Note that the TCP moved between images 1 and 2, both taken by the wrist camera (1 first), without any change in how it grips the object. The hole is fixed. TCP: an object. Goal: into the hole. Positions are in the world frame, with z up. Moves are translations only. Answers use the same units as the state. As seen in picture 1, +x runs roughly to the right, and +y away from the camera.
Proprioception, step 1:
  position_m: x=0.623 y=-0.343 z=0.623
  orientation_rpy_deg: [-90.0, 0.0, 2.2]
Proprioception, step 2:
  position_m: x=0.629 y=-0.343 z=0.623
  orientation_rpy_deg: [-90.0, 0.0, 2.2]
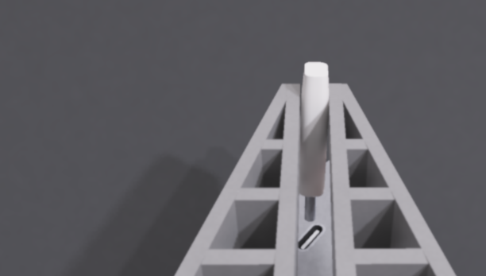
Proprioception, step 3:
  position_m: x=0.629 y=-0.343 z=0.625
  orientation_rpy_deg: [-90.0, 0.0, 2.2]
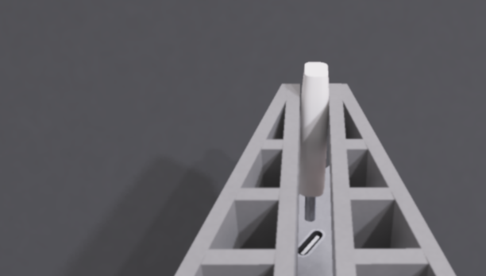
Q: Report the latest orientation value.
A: [-90.0, 0.0, 2.2]
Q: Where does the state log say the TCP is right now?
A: x=0.629 y=-0.343 z=0.625
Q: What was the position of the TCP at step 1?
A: x=0.623 y=-0.343 z=0.623
